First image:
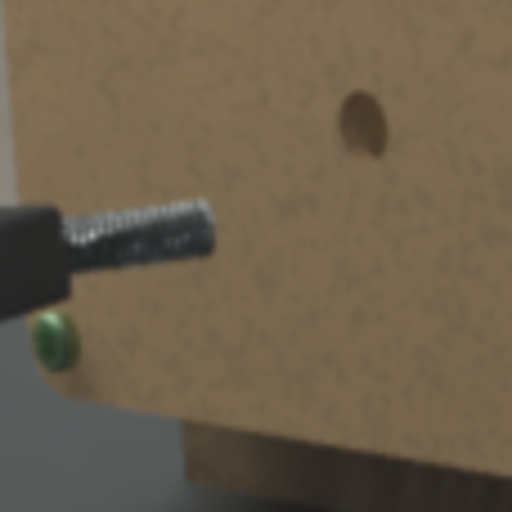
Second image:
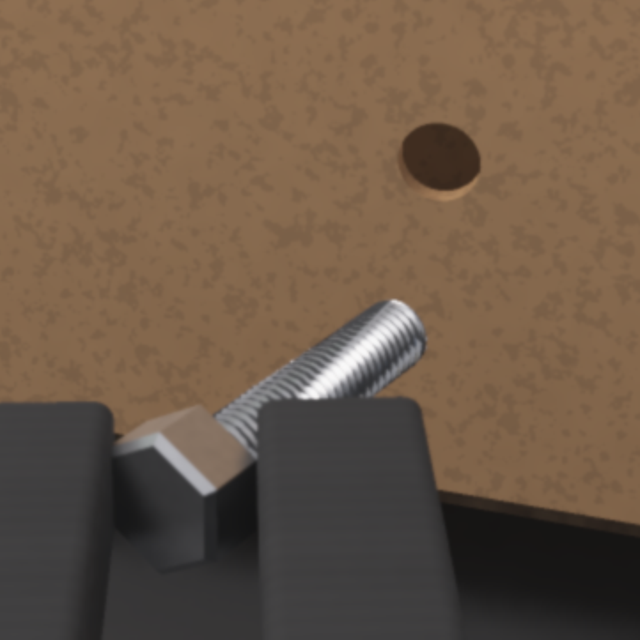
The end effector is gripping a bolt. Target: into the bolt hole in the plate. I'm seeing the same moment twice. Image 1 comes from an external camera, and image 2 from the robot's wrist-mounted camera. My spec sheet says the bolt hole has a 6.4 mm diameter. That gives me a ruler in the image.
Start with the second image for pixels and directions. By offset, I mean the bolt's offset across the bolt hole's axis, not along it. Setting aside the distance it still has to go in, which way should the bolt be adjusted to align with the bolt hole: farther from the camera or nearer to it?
Nearer

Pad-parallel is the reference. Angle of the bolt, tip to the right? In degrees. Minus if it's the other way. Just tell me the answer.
+35.0

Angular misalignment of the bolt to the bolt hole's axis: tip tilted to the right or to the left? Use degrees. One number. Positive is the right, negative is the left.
+19.7

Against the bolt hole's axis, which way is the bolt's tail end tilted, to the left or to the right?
Left

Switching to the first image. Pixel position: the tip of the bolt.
(207, 229)

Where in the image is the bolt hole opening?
(363, 127)

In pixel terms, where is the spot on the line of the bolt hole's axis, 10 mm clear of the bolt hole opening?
(272, 145)

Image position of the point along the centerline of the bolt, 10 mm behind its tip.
(90, 244)

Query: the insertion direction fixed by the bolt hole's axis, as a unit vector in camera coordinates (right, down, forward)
[0.71, -0.11, 0.70]

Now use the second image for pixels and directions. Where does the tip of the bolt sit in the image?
(397, 332)

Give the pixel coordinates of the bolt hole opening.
(439, 161)

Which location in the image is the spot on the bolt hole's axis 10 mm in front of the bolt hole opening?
(418, 211)

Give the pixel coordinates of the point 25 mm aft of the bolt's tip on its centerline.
(177, 491)

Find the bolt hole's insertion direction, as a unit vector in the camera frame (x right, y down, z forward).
[0.25, -0.27, 0.93]

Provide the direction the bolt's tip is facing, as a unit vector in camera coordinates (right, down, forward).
[0.57, -0.21, 0.80]

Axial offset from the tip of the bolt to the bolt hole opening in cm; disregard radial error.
1.75 cm

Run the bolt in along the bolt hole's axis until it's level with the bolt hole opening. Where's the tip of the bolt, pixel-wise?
(434, 231)

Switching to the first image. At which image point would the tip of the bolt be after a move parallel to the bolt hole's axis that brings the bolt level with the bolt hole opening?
(369, 195)
